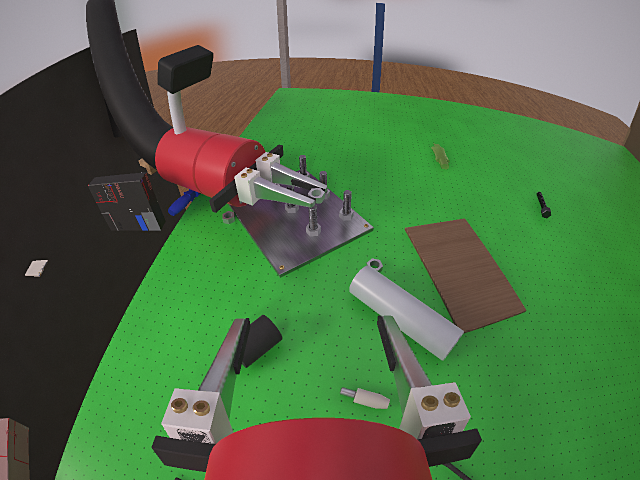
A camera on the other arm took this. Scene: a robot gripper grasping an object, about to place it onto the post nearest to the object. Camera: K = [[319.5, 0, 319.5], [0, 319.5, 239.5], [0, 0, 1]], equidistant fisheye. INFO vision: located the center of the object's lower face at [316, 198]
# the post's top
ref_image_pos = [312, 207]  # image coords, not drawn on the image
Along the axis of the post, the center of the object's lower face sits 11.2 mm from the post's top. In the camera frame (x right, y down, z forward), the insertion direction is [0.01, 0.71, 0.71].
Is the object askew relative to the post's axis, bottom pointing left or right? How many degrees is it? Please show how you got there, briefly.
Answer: Bottom at [316, 198]
10 mm back along its center line: [316, 190]
If it were straight, that would be at [316, 189]
The difference has a component of 0.5 px left
At about 1.17 px/mm, that's 0.5 / 1.17 = 0.4 mm
Its top leans asin(0.4 / 10) = 2° that way, so its bottom points right
Answer: 2 deg right
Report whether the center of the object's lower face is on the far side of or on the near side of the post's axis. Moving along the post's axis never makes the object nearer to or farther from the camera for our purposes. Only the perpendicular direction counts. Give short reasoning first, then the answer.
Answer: Bottom at [316, 198], post at [312, 207]
Gap along the axis ≈ 11.2 mm
Pushed straight on, it lands at [317, 208]
Its miss has a component of 1.6 px to the near side
Scale that way ≈ 0.7 px/mm
Offset = 1.6 / 0.7 = 2.3 mm
Answer: near side
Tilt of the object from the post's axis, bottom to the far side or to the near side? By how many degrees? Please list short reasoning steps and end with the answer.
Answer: Bottom at [316, 198]
10 mm back along its center line: [316, 190]
If it were straight, that would be at [316, 189]
The difference has a component of 0.6 px to the near side
At about 0.68 px/mm, that's 0.6 / 0.68 = 0.9 mm
Its top leans asin(0.9 / 10) = 5° that way, so its bottom points to the far side
Answer: 5 deg to the far side
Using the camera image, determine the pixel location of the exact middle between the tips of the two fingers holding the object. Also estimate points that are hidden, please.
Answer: [320, 196]
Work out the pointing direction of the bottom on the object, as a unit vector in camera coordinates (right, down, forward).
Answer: [0.06, 0.63, 0.77]
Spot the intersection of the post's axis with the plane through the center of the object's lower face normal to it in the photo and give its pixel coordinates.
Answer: [312, 197]
